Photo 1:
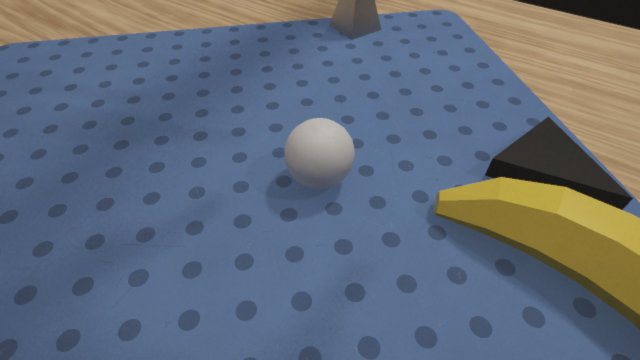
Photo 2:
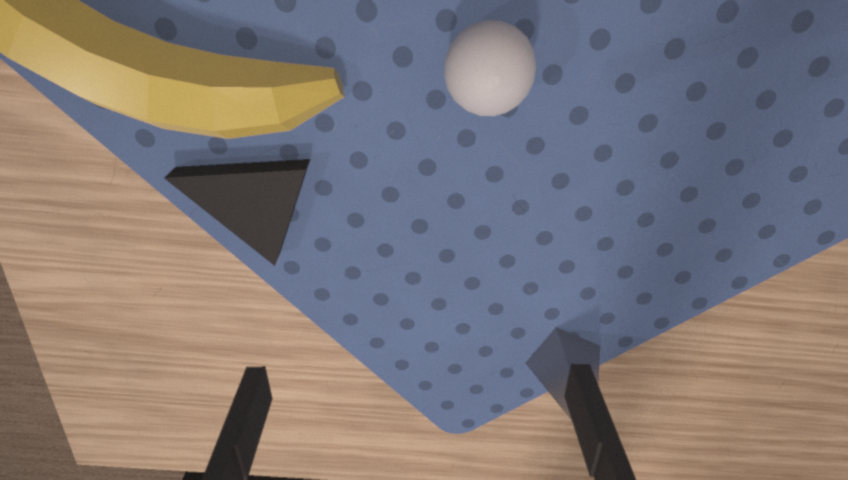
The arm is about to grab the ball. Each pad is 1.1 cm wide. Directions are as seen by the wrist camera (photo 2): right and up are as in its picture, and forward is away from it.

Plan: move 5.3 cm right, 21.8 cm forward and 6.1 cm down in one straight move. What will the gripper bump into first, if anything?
The solid steel pyramid
